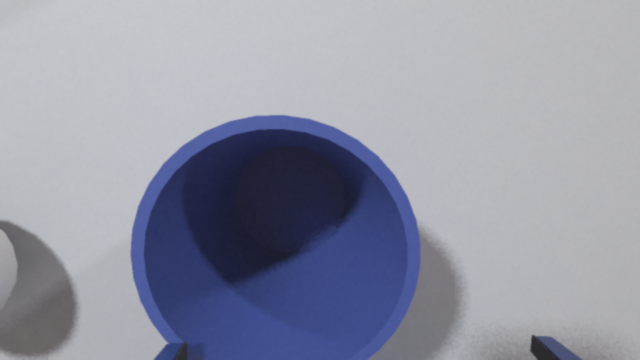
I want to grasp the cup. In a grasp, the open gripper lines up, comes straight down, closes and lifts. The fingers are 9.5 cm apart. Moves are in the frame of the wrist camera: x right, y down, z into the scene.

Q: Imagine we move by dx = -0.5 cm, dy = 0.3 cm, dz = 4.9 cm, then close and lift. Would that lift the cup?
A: No

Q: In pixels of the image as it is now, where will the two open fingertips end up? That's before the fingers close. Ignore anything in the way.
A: (214, 307) and (456, 303)

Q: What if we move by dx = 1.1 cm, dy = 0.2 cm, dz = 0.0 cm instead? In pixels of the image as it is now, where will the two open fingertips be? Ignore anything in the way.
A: (226, 355) and (569, 349)

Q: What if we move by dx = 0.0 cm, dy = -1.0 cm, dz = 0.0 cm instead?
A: (186, 314) and (529, 308)

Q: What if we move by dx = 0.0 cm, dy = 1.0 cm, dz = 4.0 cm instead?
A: (221, 333) and (476, 328)

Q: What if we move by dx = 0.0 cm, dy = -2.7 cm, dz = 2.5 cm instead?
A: (210, 238) and (493, 234)

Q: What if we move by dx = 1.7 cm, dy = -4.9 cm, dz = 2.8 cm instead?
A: (262, 173) and (539, 169)
